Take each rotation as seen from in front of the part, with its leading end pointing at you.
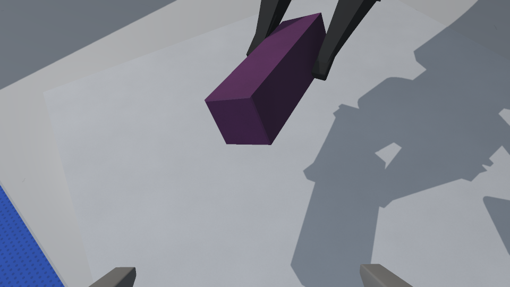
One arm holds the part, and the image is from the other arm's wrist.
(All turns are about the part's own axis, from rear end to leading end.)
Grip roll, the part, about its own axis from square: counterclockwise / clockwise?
counterclockwise
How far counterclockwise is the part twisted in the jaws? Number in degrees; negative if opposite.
24
